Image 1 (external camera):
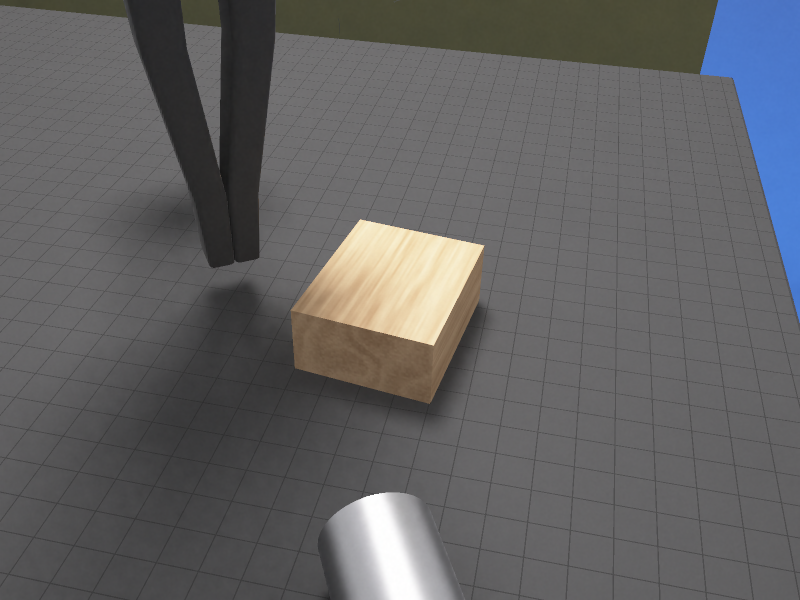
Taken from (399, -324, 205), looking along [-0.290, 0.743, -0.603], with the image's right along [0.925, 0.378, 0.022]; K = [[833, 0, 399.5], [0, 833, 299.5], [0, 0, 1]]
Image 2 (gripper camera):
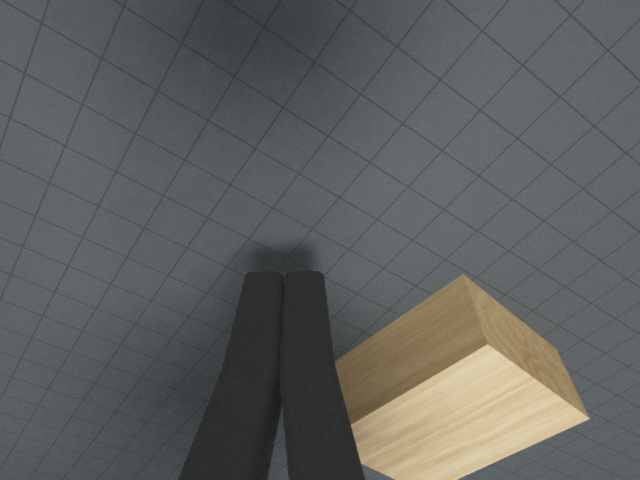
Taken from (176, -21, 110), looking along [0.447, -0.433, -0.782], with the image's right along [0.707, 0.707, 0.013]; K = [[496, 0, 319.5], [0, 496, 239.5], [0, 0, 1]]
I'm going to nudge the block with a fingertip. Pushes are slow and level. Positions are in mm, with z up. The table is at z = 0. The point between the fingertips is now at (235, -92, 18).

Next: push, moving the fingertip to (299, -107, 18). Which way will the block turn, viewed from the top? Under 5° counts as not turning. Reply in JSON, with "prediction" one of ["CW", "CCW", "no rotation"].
{"prediction": "CCW"}

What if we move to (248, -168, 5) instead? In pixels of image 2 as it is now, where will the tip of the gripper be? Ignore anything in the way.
(169, 397)

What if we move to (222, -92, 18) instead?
(247, 271)
